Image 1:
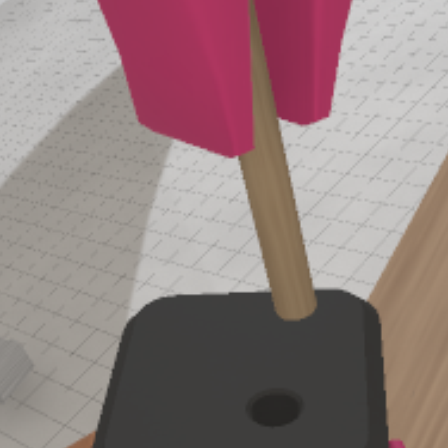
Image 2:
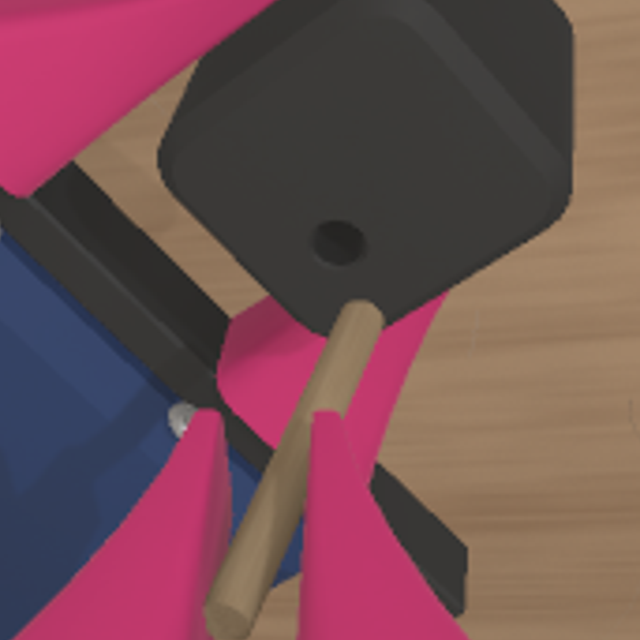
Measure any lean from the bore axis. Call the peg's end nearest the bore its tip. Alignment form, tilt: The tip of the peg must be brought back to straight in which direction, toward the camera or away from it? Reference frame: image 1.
The tip must be brought back 4.6° toward the camera.

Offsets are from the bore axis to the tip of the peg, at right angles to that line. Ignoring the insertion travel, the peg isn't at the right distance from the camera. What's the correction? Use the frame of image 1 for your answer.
Bring it closer to the camera.

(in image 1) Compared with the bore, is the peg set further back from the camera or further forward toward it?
Further back

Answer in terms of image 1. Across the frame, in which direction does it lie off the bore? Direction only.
right

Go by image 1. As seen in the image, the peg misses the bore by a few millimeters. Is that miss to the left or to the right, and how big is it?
To the right, 3 mm

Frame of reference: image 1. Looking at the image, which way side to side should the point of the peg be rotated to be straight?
Left
